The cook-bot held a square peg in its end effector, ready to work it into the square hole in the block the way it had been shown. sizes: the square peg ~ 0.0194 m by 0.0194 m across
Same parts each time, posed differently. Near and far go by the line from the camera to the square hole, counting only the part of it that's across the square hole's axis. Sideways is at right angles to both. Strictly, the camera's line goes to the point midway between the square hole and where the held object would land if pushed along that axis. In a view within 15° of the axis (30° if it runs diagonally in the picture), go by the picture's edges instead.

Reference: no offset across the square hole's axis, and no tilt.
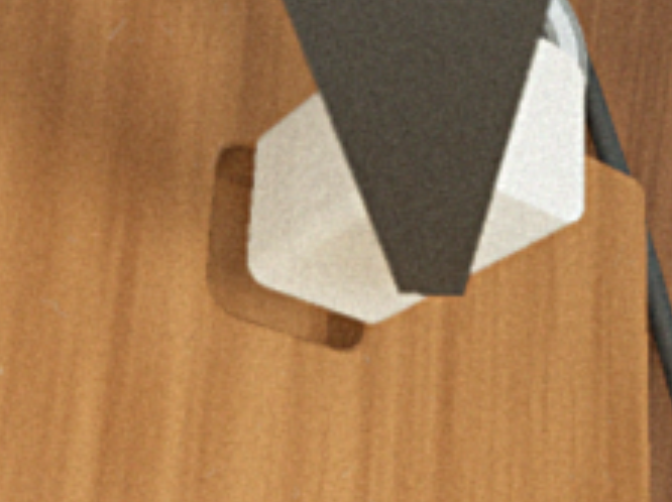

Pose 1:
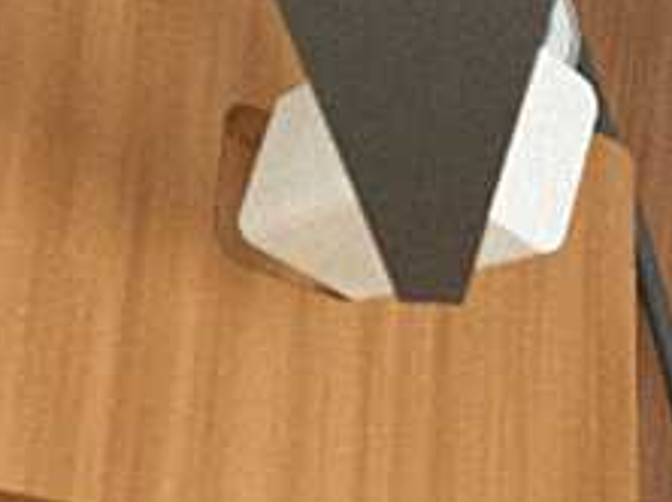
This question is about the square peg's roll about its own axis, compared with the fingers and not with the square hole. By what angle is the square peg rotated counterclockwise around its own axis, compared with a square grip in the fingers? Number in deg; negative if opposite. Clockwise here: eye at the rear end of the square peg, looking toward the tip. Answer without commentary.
-8.3

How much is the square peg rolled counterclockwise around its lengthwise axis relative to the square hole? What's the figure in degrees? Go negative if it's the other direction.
-8.4
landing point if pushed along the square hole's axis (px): [274, 233]
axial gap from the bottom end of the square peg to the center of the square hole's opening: 1.16 cm

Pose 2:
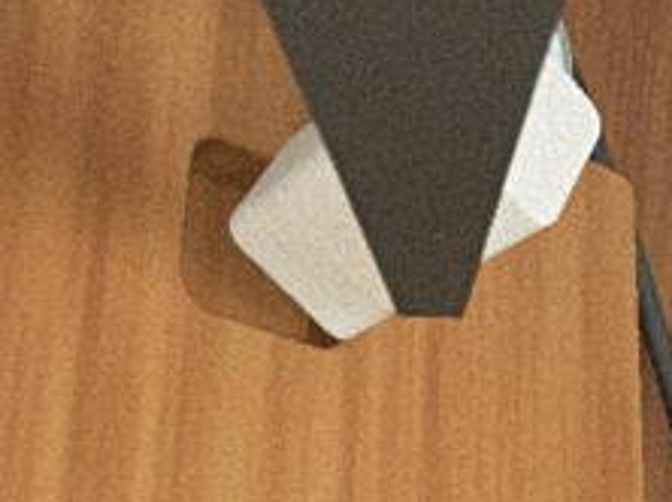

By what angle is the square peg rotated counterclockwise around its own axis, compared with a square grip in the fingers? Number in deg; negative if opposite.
-28.3

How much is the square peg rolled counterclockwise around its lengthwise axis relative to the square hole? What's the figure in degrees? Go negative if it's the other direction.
-28.2
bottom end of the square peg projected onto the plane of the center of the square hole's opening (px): [303, 248]
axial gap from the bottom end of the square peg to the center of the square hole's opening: 0.38 cm

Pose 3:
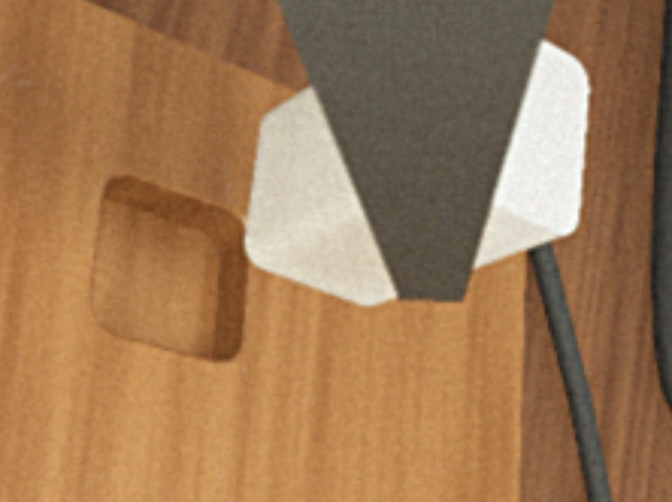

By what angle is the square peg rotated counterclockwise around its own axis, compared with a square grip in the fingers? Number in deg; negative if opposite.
0.0

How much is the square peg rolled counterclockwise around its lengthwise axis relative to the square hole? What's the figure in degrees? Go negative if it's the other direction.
-1.7
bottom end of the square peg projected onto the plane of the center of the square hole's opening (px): [203, 280]
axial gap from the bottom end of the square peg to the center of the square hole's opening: 2.92 cm

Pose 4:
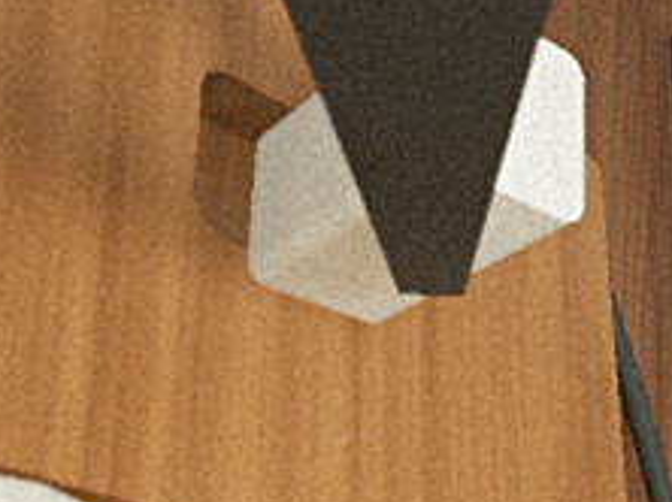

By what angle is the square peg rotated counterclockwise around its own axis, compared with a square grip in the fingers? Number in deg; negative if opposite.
0.0

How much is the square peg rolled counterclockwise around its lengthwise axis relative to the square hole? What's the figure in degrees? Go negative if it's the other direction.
1.3
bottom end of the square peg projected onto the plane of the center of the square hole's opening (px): [313, 235]
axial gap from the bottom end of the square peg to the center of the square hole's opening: 0.19 cm

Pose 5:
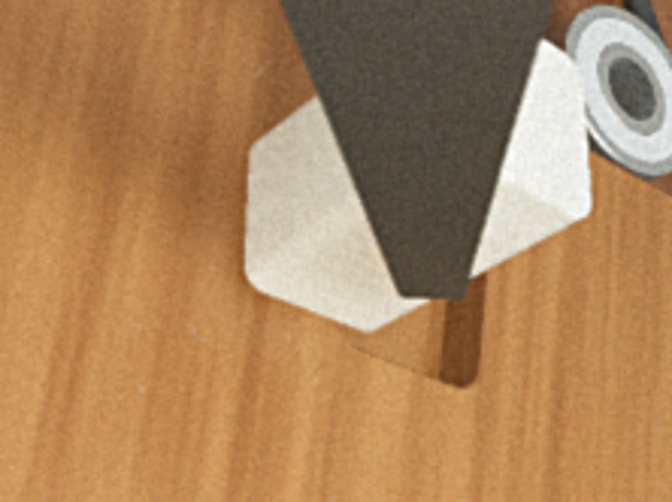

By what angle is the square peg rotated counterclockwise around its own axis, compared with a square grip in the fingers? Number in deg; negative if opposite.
-0.2

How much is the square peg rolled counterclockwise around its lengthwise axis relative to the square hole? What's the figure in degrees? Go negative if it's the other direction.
3.9
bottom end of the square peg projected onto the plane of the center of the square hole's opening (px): [310, 241]
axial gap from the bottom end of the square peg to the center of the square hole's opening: 0.15 cm

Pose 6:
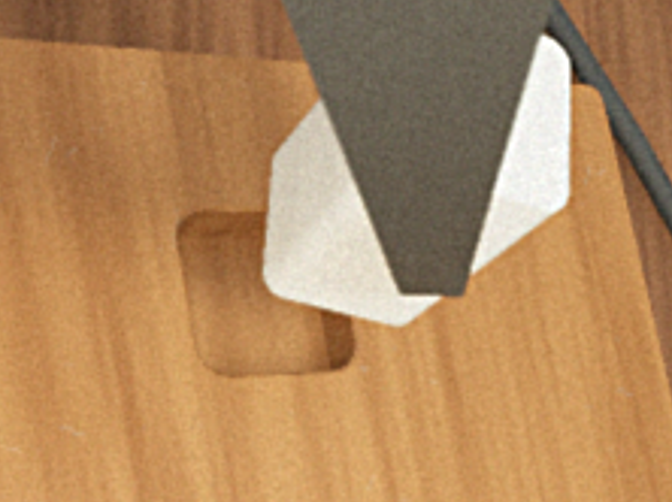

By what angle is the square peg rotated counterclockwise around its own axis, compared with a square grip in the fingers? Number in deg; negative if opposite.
-0.1

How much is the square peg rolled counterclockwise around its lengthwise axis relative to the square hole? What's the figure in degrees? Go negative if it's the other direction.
-15.4
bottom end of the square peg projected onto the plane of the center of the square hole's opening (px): [290, 289]
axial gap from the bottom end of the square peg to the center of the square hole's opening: 1.74 cm
